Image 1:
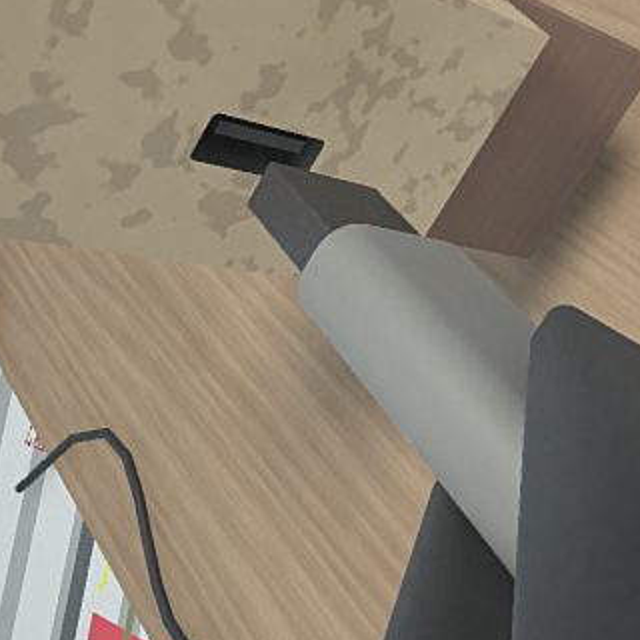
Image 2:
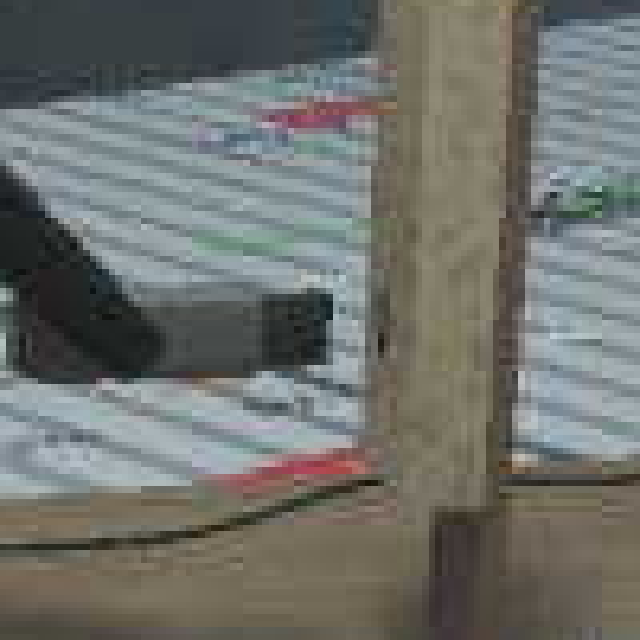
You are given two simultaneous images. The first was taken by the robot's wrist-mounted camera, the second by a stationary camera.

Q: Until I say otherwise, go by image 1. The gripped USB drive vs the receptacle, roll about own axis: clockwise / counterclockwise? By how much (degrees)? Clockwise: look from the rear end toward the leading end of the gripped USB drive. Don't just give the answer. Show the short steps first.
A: Across its leading end, its midline runs from x=301, y=216 to x=325, y=174
Matched to the receptacle, that would run from x=301, y=217 to x=324, y=174
So it's rolled about 1° clockwise
=> Clockwise, 1°

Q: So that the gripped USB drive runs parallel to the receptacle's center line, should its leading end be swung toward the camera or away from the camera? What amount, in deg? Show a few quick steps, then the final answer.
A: If it were straight, the gripped USB drive would be seen about 45° from end-on
It's seen about 43° from end-on
Its rear end leans 45 - 43 = 2° toward the camera, so its leading end points away from the camera
=> Toward, 2°

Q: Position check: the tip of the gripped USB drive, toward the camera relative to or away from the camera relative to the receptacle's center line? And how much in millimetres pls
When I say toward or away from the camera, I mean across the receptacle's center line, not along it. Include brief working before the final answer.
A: Image 1: leading end at x=313, y=195, receptacle at x=260, y=149
Image 2: leading end at x=327, y=327, receptacle at x=383, y=323
Let g be the gap along the axis, d the offset away from image 1's camera, and s the offset to the right in image 1
s ≈ 1.3 mm
In image 1 it looks 5.9 mm out along the axis: 0.66 g + 0.75 d - 0.01 s = 5.9
In image 2 it looks 9.2 mm out along the axis: 0.98 g + 0.16 d - 0.15 s = 9.2
Solving: g = 9.7 mm, d = -0.6 mm
=> Toward, 0.6 mm
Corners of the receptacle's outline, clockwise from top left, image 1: x=214, y=111, x=327, y=141, x=301, y=184, x=187, y=159
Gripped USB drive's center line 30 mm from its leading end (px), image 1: x=509, y=415
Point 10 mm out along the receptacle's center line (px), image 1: x=305, y=210
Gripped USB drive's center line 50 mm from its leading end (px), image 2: x=30, y=336
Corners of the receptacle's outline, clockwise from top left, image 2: x=381, y=282, x=388, y=290, x=384, y=365, x=377, y=357
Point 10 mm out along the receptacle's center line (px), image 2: x=324, y=324
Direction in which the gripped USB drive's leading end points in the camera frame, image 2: [0.97, -0.06, 0.23]
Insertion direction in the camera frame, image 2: [0.98, -0.04, 0.17]
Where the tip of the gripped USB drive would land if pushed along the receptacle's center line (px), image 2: x=385, y=326
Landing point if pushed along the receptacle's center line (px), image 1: x=268, y=136
